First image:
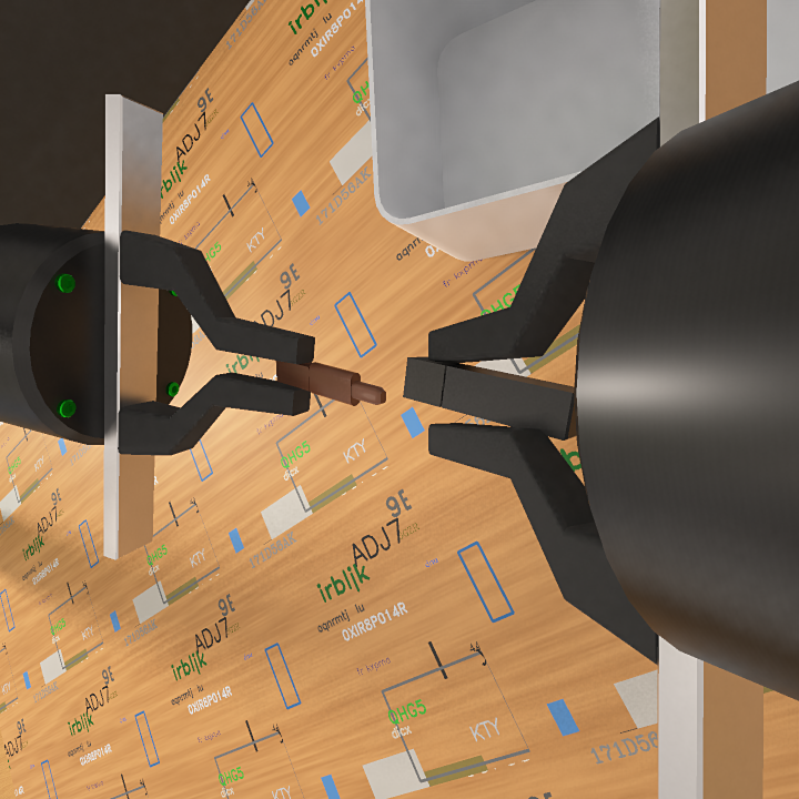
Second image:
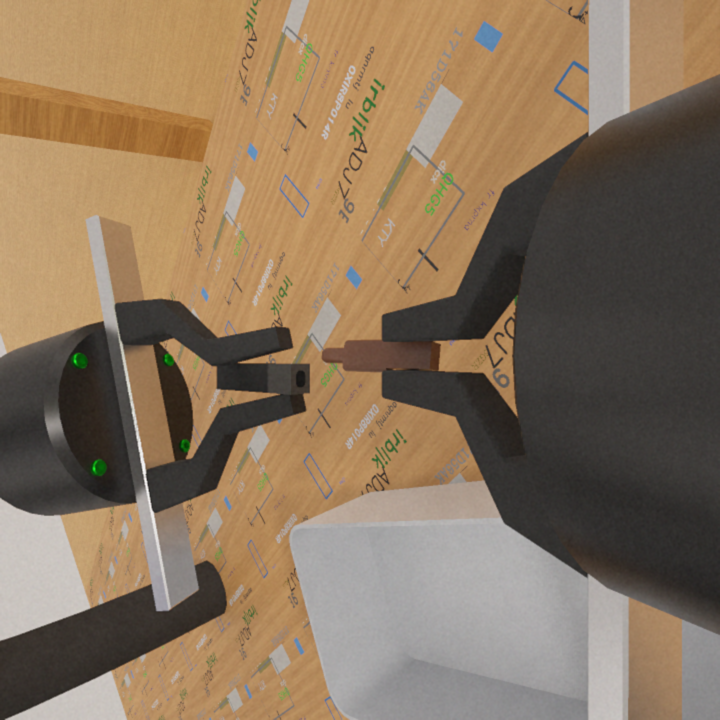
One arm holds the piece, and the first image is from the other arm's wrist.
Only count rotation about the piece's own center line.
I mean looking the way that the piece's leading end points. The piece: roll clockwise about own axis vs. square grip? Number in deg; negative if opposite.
8
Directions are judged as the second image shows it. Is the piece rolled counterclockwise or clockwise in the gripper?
clockwise
